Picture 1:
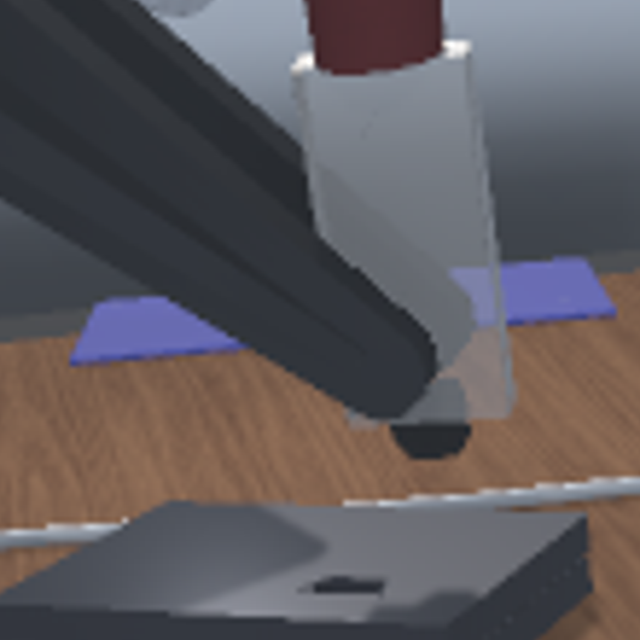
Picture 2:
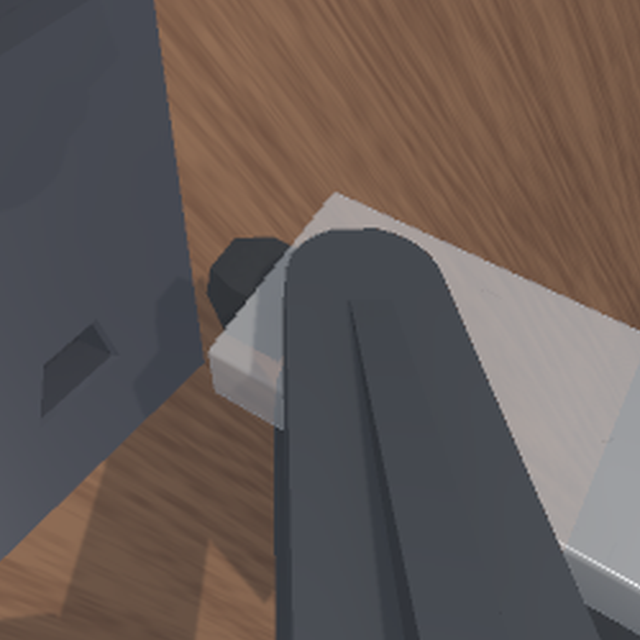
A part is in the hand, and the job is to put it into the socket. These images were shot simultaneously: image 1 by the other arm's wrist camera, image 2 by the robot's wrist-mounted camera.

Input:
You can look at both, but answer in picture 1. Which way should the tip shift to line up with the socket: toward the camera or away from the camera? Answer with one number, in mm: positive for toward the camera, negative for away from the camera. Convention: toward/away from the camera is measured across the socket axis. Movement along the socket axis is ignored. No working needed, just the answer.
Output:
7.4
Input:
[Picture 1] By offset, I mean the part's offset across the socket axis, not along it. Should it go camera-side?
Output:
Yes.
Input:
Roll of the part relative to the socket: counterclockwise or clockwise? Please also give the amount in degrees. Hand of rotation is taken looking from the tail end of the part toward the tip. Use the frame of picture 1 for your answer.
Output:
13° counterclockwise
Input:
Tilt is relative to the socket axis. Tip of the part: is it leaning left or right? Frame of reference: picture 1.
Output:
Right.
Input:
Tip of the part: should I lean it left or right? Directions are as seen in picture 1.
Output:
Left.
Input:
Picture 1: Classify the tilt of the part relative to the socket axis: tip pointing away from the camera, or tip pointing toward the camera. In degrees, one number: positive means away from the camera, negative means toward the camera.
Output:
10
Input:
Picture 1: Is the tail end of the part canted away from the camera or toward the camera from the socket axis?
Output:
Toward
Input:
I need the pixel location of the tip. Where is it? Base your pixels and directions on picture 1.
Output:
[438, 453]
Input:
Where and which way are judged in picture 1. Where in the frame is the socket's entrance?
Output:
[348, 585]
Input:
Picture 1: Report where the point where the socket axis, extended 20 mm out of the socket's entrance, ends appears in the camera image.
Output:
[332, 414]
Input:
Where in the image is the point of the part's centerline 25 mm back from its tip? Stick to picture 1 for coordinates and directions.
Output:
[408, 247]
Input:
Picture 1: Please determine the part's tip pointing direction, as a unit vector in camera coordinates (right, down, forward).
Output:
[0.14, 0.86, 0.48]
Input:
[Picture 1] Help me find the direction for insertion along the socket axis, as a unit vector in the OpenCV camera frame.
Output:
[0.09, 0.94, 0.33]
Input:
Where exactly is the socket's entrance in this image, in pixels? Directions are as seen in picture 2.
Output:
[76, 367]
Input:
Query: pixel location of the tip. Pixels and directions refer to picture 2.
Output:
[223, 262]
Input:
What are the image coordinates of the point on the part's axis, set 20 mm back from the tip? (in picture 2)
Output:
[439, 373]
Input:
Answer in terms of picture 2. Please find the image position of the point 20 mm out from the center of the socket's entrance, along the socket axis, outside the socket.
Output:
[258, 451]
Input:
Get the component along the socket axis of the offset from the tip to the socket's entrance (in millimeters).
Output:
12.6
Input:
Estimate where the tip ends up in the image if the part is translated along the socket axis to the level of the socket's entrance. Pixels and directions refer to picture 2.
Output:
[109, 220]
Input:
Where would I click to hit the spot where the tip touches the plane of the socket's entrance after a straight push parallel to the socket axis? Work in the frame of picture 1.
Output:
[446, 558]
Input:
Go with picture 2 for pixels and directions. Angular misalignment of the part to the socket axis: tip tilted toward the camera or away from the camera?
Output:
Toward
